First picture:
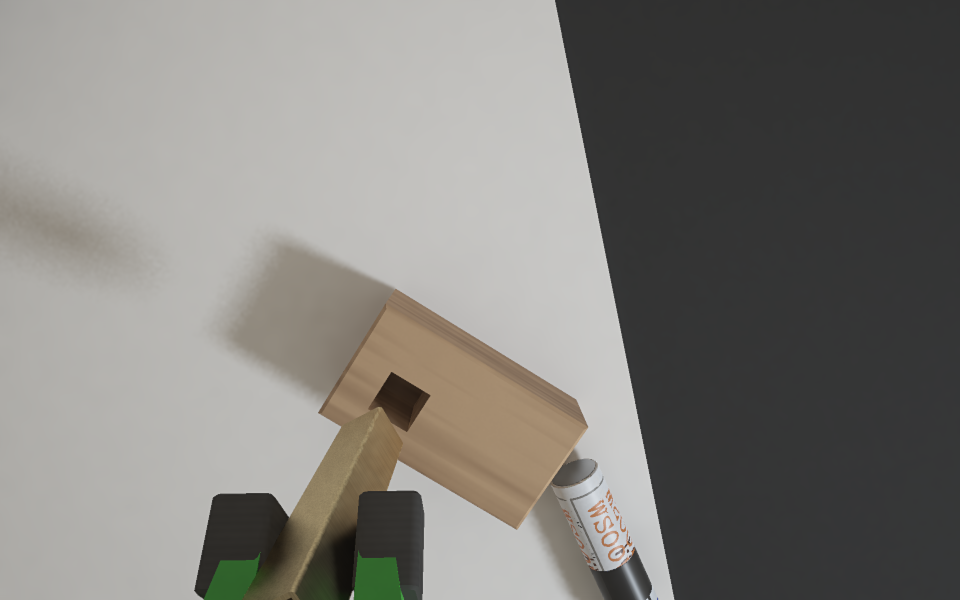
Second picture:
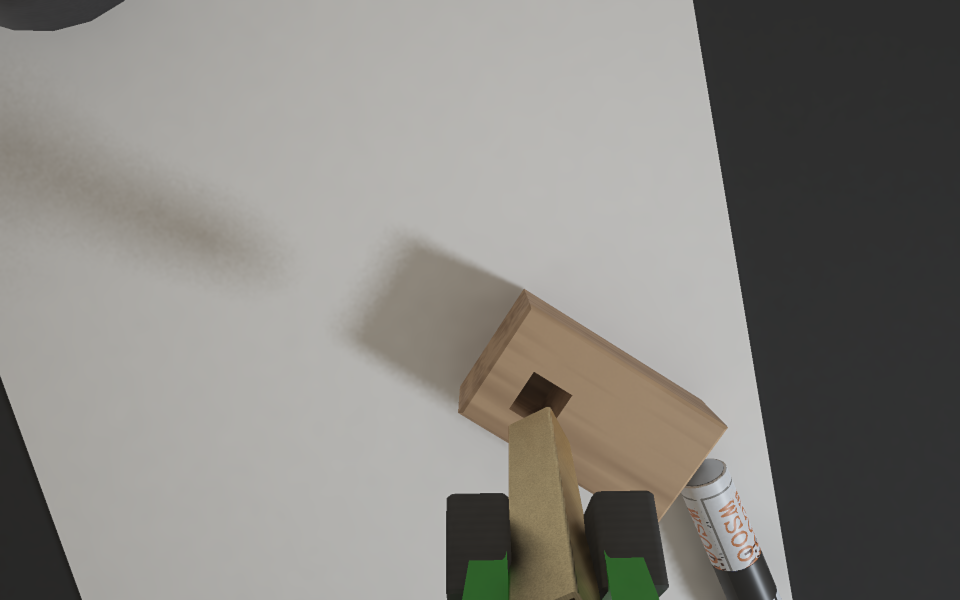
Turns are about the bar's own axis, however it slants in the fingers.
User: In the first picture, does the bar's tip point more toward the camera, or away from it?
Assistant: Away
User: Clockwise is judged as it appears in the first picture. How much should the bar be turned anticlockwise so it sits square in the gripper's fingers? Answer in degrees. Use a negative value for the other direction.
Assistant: -28
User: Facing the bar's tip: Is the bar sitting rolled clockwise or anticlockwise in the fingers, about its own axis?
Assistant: Clockwise
